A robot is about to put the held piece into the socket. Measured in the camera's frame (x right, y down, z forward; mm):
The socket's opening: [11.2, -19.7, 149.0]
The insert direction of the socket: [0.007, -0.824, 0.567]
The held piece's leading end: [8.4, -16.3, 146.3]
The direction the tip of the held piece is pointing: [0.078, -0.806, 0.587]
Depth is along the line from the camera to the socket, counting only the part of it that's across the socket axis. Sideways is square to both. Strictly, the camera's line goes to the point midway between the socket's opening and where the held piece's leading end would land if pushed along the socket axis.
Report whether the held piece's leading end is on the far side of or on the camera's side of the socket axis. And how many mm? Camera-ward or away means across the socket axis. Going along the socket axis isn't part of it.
0.5 mm to the camera's side

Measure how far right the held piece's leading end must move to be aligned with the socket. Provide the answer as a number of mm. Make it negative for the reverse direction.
2.6

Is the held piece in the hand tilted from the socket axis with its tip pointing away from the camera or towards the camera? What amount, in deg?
2° away

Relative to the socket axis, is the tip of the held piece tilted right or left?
Right
